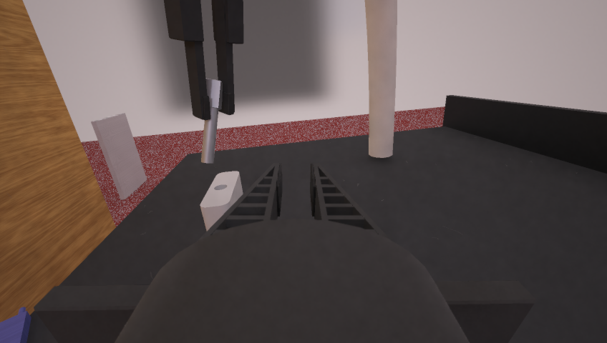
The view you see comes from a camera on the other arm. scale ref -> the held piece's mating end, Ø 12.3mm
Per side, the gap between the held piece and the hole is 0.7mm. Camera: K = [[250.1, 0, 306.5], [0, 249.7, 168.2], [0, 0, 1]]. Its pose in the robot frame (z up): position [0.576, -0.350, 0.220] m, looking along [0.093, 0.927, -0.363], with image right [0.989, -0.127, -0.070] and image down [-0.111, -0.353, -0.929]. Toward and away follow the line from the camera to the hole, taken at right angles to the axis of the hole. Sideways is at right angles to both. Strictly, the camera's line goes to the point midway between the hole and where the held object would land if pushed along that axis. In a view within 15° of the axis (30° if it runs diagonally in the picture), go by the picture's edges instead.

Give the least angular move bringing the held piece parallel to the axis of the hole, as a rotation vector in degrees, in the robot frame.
[13, -13, 0]
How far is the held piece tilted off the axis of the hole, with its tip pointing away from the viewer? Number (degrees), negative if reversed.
-9
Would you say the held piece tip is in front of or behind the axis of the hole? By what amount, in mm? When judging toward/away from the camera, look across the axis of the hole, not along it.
Hard to tell from this view: probably between 10.0 mm in front and 3.0 mm behind. A closer look or another angle would help.
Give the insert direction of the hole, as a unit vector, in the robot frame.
[0.00, 0.00, -1.00]
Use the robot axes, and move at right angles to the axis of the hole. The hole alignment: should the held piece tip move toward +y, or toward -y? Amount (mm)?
Hard to tell from this view: somewhere between 4.0 mm -y and 7.0 mm +y. A closer look or another angle would help.
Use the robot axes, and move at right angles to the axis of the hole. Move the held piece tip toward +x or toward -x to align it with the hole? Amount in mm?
7.2 mm +x
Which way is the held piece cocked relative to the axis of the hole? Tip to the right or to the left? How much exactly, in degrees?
16° left
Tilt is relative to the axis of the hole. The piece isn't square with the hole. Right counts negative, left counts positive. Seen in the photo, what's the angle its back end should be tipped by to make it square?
16°
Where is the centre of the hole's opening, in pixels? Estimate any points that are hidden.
x=220, y=187
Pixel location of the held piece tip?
x=207, y=162
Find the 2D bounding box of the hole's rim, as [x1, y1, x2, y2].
[214, 184, 227, 190]
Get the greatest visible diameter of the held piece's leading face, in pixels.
13
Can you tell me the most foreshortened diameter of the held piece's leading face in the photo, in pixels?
2
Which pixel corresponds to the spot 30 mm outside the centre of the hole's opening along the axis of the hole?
x=215, y=161
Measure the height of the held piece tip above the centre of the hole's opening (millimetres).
30.7
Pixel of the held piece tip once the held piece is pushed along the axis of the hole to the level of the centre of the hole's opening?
x=213, y=188
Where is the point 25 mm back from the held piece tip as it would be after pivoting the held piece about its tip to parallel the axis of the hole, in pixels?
x=202, y=139
